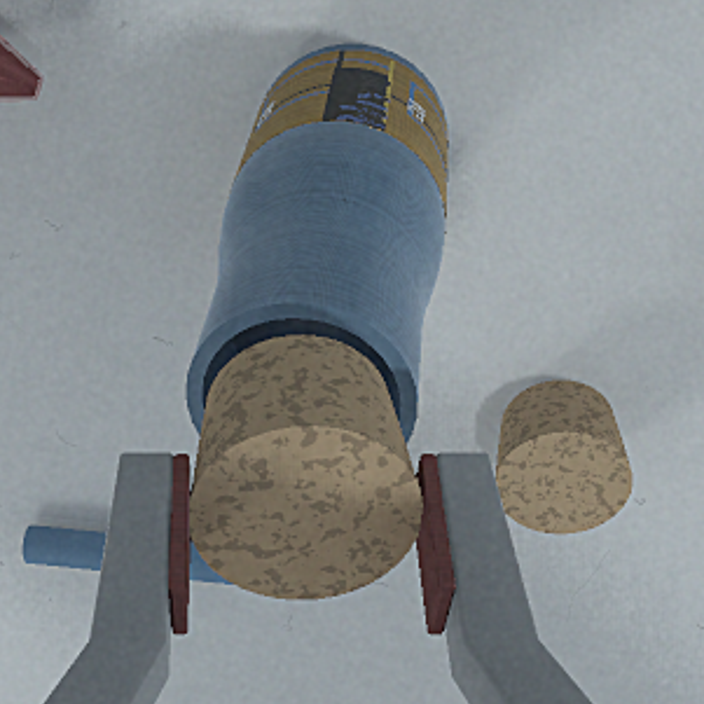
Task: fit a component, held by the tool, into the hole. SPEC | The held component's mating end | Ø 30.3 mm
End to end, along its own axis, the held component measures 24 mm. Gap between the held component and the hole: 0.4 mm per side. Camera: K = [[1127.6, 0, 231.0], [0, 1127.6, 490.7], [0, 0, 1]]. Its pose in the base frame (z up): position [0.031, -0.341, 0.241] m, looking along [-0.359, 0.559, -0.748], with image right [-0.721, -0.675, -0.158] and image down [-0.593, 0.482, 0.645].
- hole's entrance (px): (300, 404)
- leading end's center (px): (297, 412)
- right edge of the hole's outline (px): (398, 422)
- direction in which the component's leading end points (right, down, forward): [0.00, -0.66, 0.75]
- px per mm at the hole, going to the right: 6.4
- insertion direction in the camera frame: [0.16, -0.64, 0.75]
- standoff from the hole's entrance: 3.8 mm
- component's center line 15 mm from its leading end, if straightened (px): (285, 475)
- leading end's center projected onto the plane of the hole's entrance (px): (300, 398)
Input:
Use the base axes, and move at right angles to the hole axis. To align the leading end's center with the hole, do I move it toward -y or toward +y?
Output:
+y
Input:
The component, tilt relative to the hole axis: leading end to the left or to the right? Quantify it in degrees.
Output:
9° left
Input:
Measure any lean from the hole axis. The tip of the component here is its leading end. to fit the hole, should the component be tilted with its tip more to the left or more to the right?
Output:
right
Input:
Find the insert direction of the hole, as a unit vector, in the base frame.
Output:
[0.00, 0.00, -1.00]
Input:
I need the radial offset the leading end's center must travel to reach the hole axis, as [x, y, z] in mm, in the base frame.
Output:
[-0.8, 0.8, 0.0]
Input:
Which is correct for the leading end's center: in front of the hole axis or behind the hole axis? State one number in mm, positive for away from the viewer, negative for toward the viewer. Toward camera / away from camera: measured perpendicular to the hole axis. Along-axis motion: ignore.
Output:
-1.1
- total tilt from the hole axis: 9°
